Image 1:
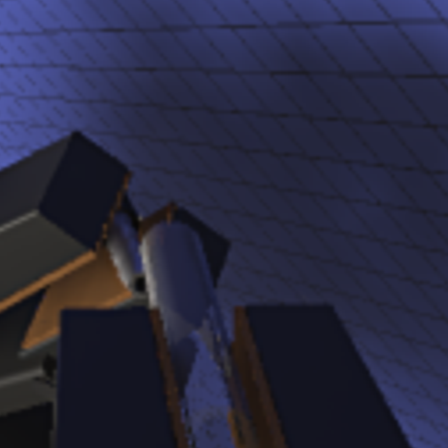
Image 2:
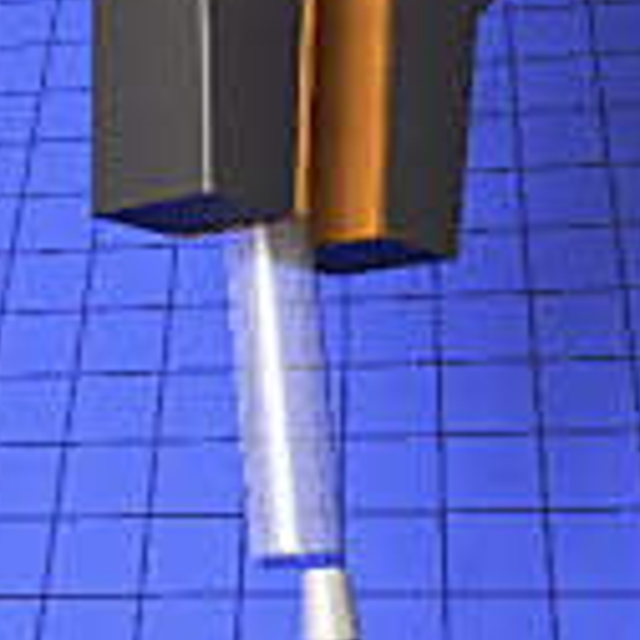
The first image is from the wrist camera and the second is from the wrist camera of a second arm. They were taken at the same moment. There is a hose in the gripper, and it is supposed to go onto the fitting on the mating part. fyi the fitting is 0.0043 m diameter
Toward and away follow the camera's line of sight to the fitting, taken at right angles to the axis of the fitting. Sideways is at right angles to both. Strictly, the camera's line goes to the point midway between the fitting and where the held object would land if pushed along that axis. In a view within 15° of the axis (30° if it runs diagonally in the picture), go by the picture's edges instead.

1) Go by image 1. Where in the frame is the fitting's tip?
[142, 285]

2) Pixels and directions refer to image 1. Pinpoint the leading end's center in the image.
[171, 248]

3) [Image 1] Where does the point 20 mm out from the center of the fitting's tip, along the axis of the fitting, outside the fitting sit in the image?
[173, 352]

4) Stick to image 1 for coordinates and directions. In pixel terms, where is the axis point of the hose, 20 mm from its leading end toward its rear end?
[190, 329]

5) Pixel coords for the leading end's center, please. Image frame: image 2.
[298, 561]

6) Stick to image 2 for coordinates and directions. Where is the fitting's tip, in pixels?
[324, 574]

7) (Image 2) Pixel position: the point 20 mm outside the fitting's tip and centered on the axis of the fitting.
[298, 319]

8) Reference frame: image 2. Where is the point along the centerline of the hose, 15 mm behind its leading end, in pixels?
[281, 369]

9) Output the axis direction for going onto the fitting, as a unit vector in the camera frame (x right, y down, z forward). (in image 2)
[0.02, 0.89, -0.47]

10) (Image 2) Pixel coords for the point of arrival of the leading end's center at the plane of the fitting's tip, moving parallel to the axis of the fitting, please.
[302, 597]

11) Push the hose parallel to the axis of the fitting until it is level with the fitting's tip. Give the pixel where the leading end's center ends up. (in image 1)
[167, 241]

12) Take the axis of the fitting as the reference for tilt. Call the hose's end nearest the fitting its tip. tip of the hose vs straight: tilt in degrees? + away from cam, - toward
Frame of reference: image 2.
+6.9°

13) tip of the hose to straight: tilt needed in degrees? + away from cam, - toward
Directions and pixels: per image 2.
-6.9°

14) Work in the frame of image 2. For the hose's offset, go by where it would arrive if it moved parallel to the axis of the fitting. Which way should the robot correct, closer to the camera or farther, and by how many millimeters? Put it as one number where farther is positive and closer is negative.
-5.9 mm

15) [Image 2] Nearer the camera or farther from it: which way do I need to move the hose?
Nearer the camera.
